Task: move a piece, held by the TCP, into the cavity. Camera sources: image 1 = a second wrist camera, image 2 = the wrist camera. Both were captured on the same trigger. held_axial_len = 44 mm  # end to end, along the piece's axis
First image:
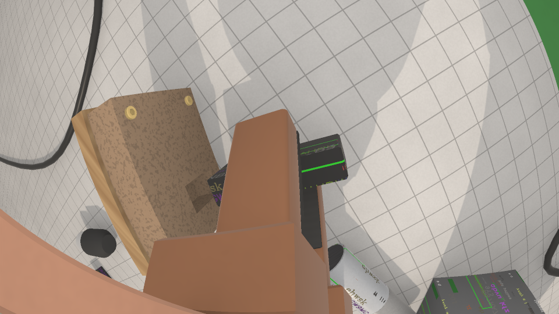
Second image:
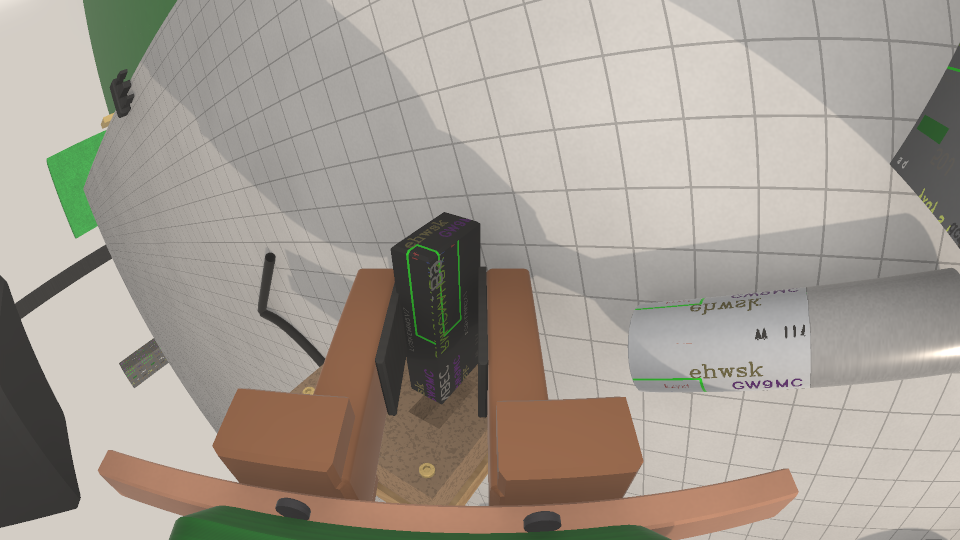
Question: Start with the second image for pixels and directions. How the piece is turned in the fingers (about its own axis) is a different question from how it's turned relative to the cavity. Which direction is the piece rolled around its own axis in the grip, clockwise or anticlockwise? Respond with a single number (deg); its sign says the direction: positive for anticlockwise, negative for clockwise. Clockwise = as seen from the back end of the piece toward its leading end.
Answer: -32

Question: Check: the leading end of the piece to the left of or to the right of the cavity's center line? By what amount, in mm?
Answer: Right, 1.4 mm

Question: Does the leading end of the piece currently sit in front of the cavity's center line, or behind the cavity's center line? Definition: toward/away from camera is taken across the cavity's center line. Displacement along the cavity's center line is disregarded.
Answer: Behind

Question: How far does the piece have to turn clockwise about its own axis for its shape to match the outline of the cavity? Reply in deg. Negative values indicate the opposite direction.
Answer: 0

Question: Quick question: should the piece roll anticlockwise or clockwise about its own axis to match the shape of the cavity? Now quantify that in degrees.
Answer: 0 degrees
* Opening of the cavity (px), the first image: (203,189)
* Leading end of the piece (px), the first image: (222,183)
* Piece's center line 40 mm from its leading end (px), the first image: (330,157)
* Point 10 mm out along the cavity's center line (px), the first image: (226,184)
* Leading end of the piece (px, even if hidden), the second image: (446,376)
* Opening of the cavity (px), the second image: (443,397)
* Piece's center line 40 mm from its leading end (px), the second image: (438,250)
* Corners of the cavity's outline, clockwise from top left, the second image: (447,369), (477,383), (439,429), (408,411)
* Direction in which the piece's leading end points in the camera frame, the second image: [0.00, 0.82, 0.57]
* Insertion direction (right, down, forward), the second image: [0.00, 0.82, 0.57]
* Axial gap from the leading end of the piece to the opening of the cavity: 7.2 mm
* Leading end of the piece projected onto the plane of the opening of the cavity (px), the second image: (448,392)
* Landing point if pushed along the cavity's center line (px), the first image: (206,187)
